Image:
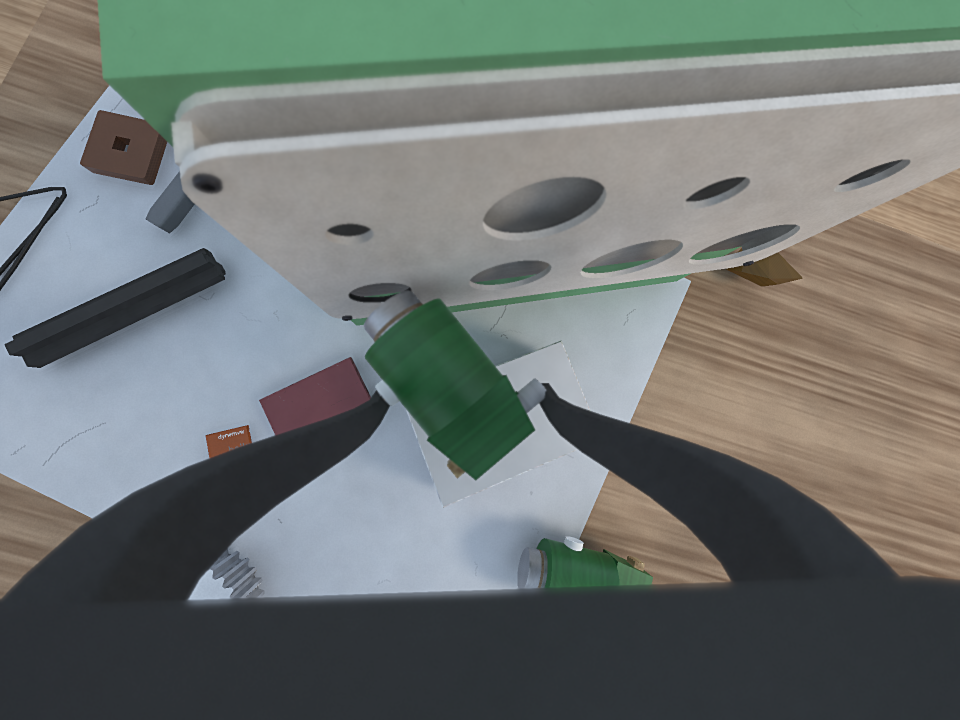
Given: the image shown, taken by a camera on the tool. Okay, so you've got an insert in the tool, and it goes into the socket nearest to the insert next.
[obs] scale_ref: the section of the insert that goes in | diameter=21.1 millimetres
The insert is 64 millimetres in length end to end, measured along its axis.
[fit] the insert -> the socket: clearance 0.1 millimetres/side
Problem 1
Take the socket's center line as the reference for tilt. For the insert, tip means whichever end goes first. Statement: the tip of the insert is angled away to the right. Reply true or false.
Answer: false
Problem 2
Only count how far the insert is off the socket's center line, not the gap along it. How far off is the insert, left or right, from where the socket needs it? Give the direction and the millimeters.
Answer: 1.6 mm right
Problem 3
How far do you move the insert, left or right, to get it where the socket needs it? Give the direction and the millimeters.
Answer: 1.6 mm left
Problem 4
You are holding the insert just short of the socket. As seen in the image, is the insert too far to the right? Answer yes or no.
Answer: Yes
